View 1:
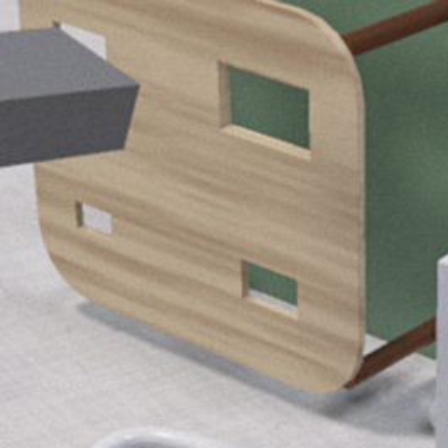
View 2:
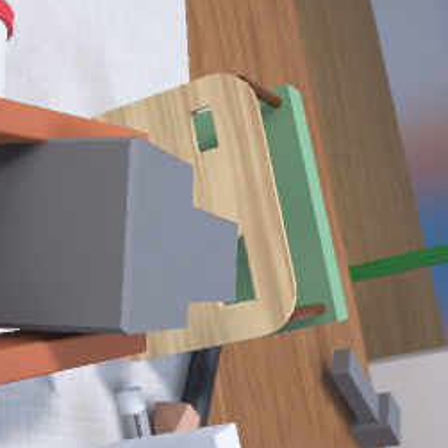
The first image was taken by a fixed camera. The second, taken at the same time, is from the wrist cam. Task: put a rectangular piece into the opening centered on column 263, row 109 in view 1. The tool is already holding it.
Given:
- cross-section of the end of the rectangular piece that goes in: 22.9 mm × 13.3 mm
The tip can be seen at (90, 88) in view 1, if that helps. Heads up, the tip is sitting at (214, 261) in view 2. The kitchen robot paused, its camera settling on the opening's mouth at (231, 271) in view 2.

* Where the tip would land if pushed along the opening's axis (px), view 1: (261, 29)
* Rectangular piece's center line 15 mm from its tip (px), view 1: (26, 95)
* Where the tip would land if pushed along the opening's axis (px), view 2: (274, 262)
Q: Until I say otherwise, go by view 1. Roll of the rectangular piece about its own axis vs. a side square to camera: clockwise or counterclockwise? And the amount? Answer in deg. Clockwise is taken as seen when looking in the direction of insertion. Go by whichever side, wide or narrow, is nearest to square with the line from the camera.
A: Clockwise, 32 degrees
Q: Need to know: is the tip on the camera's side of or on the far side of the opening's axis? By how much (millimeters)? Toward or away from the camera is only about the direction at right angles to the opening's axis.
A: Camera's side, 8.0 mm
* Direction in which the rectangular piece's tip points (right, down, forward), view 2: [0.19, 0.08, 0.98]
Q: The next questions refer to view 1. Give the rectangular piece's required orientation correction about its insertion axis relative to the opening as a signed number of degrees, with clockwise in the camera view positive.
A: -14°
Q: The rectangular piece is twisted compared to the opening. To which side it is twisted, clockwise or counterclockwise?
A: Clockwise
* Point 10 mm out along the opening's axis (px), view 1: (229, 123)
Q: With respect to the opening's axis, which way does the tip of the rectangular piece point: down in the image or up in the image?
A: Down
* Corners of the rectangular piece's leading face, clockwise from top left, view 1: (58, 26), (140, 84), (123, 149), (43, 91)
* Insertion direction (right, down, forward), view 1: [0.58, -0.38, 0.72]
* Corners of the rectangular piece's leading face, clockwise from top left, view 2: (195, 222), (238, 223), (235, 301), (191, 300)
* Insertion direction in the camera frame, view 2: [0.35, 0.03, 0.94]
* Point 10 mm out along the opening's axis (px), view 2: (219, 272)
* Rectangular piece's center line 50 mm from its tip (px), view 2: (146, 250)
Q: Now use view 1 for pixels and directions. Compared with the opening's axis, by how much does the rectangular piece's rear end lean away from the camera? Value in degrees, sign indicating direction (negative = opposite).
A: -4
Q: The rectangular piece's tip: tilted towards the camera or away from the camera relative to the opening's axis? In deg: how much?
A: Away, 4 degrees
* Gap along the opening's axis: 45.5 mm
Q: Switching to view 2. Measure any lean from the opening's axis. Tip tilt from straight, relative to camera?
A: 10° away from the camera.
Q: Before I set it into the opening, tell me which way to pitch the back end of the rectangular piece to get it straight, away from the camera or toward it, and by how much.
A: Away from the camera by 10°
